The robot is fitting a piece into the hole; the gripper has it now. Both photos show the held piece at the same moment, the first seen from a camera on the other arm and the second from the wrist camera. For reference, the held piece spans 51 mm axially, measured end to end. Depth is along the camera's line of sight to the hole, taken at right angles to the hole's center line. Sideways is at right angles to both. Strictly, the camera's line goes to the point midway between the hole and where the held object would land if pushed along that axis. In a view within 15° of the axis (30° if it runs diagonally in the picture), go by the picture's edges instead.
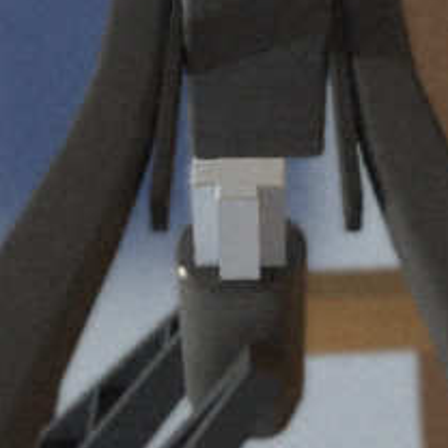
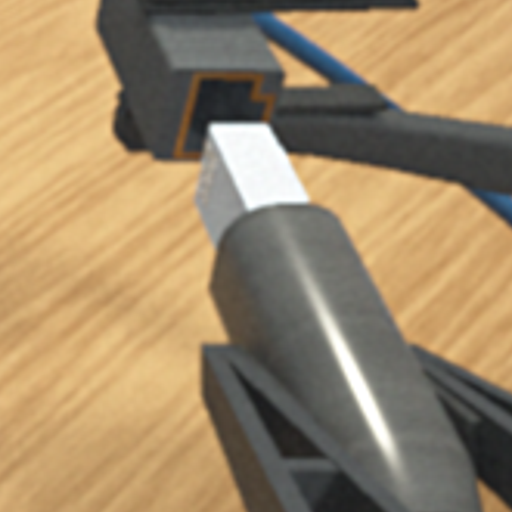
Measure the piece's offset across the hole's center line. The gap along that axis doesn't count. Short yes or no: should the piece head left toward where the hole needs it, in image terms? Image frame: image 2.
No

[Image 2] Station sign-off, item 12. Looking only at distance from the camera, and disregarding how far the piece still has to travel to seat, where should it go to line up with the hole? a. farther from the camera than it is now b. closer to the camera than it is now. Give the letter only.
a
